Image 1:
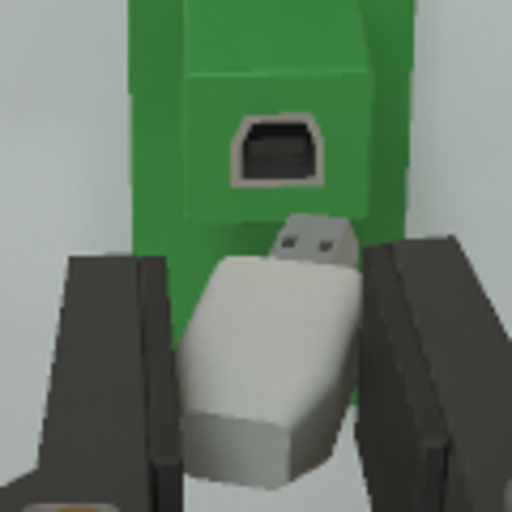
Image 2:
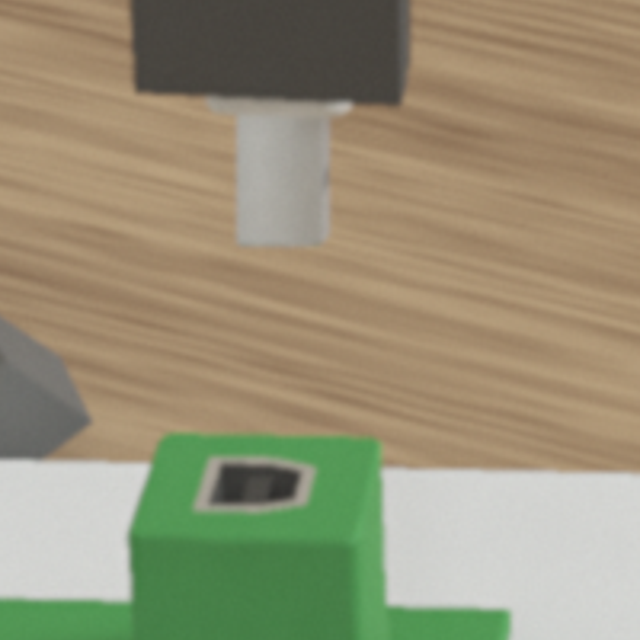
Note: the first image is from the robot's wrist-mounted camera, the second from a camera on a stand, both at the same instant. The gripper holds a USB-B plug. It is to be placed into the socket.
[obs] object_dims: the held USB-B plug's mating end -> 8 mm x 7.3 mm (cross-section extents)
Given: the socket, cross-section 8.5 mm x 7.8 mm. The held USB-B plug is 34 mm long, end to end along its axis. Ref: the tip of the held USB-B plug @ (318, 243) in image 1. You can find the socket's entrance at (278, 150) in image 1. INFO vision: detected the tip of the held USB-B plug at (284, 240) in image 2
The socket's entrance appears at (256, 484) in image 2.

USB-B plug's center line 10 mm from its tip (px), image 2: (284, 128)
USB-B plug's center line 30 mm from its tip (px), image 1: (245, 423)
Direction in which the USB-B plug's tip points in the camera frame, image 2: [-0.03, 0.98, 0.19]
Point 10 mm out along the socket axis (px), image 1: (282, 195)
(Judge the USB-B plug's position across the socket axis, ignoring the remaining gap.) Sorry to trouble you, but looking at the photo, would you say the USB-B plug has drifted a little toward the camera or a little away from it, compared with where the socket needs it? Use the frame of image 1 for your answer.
toward
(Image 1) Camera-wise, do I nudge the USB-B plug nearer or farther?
farther
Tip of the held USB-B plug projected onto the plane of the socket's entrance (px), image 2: (296, 500)
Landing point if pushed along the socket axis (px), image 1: (303, 120)
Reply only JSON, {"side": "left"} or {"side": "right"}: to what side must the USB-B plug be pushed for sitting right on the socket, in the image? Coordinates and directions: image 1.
{"side": "left"}
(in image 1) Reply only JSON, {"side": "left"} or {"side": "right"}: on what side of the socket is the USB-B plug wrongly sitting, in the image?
{"side": "right"}
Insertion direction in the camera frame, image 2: [-0.02, 0.89, 0.45]
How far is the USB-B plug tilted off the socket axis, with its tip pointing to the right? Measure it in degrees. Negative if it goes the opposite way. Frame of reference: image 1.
15
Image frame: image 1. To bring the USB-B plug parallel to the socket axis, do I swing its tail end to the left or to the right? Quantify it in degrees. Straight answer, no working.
Right, 15°
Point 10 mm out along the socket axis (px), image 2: (251, 387)
